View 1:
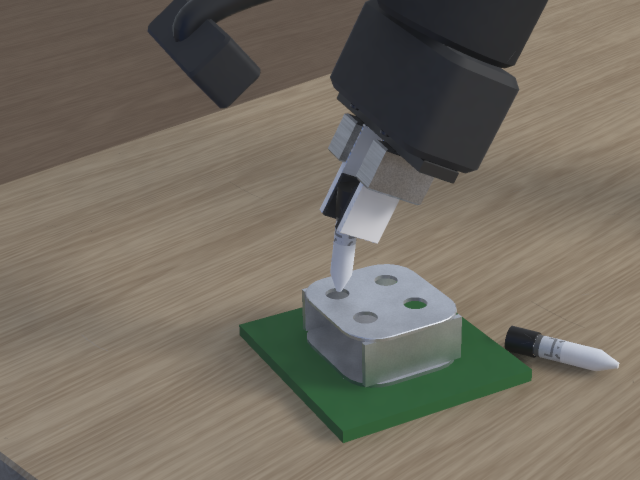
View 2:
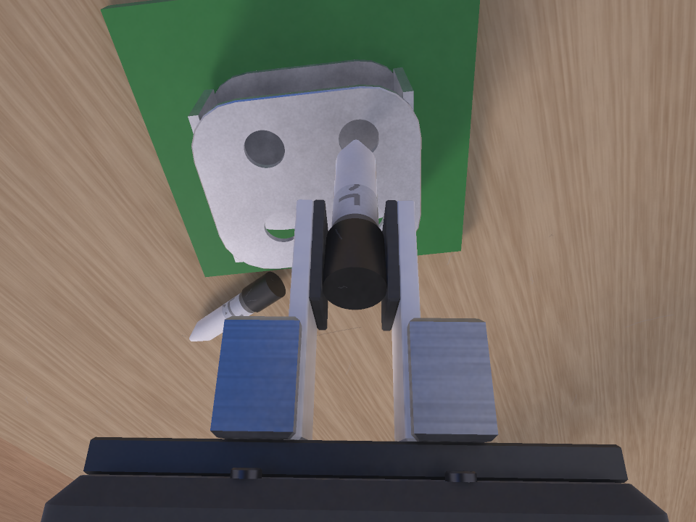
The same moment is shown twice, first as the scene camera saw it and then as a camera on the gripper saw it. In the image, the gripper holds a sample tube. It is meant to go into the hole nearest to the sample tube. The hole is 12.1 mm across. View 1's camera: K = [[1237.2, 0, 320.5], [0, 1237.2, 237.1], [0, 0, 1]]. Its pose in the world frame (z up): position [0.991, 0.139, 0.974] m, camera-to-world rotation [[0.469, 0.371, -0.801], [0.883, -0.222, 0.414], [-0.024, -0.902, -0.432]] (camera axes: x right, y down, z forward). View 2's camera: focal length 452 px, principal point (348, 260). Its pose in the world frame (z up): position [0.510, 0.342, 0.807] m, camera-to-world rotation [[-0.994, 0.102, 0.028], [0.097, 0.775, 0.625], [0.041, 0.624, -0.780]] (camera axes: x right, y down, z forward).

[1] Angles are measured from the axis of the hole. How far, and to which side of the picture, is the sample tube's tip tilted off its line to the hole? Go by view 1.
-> 7.1° to the left
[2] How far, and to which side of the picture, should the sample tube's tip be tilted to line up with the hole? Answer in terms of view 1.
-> 7.1° to the right
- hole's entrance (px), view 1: (337, 293)
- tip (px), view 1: (338, 290)
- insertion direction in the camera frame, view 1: [0.02, 0.90, 0.43]
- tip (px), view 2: (355, 143)
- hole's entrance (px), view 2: (358, 139)
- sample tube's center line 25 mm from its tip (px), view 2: (355, 195)
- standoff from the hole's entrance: 2.1 mm
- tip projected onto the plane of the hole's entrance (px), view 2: (355, 140)
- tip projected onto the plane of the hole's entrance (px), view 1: (339, 294)
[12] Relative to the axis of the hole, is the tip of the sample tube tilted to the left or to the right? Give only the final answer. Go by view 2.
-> right
